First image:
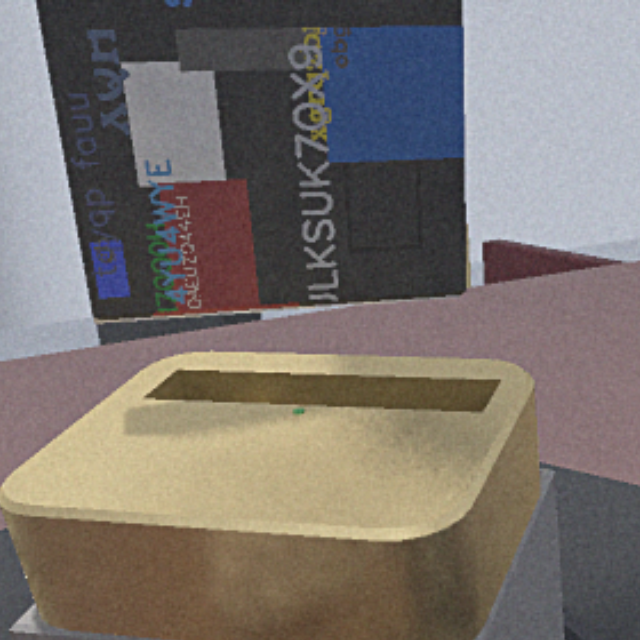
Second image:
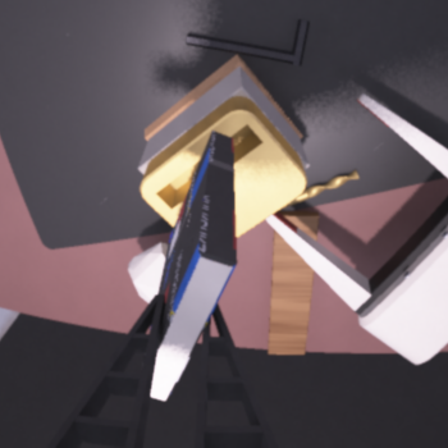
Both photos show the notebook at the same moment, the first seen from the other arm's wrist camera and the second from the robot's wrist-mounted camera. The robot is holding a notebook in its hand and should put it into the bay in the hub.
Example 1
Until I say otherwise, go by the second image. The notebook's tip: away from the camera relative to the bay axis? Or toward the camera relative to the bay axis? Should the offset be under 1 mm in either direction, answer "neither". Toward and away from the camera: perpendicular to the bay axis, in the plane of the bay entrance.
Away
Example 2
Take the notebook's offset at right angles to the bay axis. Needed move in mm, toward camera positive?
2.5 mm
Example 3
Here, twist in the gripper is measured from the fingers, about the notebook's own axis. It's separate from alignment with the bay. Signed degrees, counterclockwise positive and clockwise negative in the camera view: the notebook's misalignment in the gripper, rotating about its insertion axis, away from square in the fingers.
-21°
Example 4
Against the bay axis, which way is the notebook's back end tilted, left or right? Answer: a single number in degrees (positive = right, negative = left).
-1
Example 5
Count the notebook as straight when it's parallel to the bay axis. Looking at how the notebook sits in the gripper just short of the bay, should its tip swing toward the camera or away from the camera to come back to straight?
Its tip should swing 6° toward the camera.
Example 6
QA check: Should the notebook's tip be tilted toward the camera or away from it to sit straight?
The tip should be tilted 6° toward the camera.
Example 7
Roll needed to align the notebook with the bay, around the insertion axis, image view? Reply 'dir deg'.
cw 29
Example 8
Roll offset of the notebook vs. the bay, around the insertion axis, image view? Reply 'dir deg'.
ccw 29
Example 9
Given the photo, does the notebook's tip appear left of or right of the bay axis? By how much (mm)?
2.8 mm left
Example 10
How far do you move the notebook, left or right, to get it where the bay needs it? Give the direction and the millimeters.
2.8 mm right
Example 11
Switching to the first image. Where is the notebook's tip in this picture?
(284, 302)
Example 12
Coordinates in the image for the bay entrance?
(319, 389)
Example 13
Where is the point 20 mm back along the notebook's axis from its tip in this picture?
(273, 183)
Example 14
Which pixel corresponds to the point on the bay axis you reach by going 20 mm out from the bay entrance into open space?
(300, 281)
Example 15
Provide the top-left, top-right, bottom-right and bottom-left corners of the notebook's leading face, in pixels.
(100, 307), (451, 284), (462, 297), (97, 323)
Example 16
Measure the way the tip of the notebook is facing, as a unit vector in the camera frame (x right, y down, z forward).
[0.00, 0.88, 0.47]
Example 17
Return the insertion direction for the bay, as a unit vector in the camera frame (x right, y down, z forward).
[0.07, 0.85, 0.53]
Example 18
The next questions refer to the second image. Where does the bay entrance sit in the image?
(207, 169)
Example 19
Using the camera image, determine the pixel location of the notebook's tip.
(200, 188)
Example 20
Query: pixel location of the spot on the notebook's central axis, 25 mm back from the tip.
(197, 211)
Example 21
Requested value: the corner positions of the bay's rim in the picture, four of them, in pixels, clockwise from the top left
(155, 193), (247, 124), (263, 142), (171, 209)
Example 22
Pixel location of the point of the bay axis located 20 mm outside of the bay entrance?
(206, 188)
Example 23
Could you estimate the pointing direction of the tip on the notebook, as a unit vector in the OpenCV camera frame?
[0.00, -0.32, 0.95]
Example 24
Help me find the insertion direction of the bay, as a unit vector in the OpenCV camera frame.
[-0.01, -0.42, 0.91]
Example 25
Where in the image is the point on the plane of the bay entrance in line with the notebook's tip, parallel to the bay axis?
(202, 172)
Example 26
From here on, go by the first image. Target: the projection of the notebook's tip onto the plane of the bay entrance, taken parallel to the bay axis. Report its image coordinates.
(301, 388)
